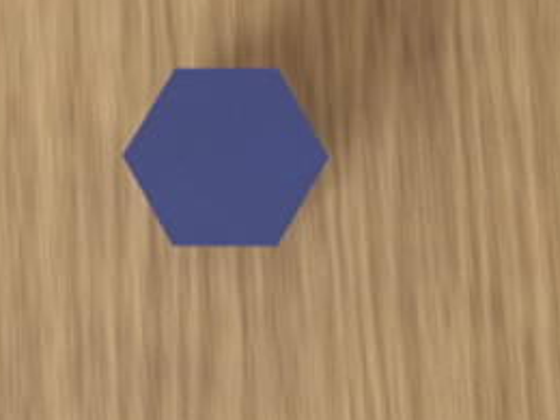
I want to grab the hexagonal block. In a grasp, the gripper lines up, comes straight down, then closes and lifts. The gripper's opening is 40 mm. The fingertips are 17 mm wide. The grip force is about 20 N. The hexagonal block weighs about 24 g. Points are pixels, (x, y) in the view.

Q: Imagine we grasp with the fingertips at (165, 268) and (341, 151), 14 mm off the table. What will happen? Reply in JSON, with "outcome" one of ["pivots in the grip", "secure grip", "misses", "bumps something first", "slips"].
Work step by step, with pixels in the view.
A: Way in: clear.
The fingers overlap it by 20 mm from their tips.
Width at the pads: 30 mm
Once gripped, the pads press on it head-on.
Weight: about 24 g
Center of mass: (227, 163), 10 mm horizontally from the middle of where it's gripped
The pads can hold that.
Answer: {"outcome": "secure grip"}
